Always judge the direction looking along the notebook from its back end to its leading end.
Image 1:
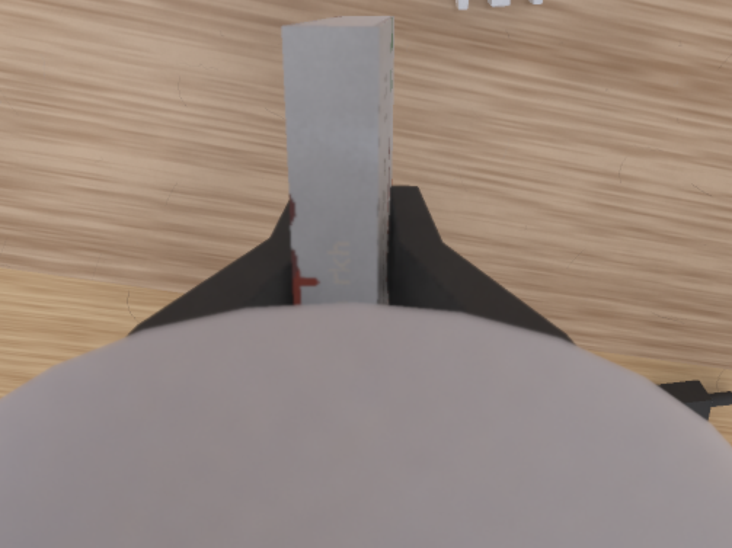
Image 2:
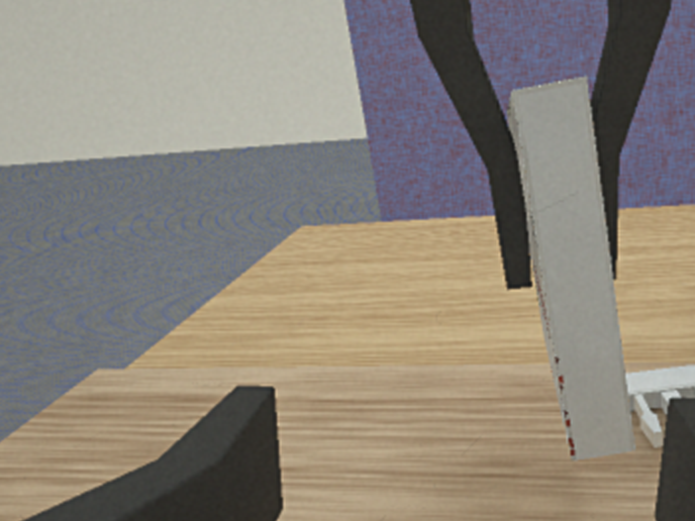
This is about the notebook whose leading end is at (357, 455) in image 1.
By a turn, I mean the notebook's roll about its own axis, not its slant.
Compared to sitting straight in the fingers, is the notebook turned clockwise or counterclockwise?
clockwise
